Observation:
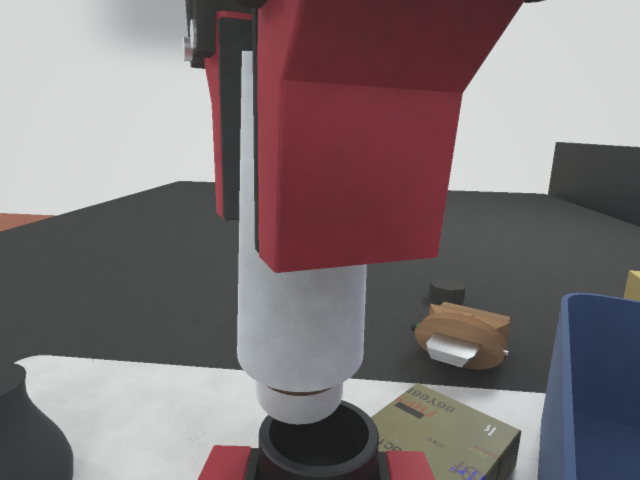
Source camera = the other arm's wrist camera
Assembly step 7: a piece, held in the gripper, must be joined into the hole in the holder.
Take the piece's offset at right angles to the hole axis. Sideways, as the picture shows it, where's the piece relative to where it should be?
Too far left
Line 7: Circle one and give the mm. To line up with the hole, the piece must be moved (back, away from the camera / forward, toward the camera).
Forward, toward the camera, 2.7 mm
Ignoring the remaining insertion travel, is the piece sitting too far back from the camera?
Yes.
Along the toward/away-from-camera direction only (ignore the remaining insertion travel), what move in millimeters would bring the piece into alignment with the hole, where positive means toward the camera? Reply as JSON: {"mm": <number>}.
{"mm": 2.7}
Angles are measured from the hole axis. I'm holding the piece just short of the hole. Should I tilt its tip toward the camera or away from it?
Toward the camera.
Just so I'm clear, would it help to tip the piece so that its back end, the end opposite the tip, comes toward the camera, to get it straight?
No
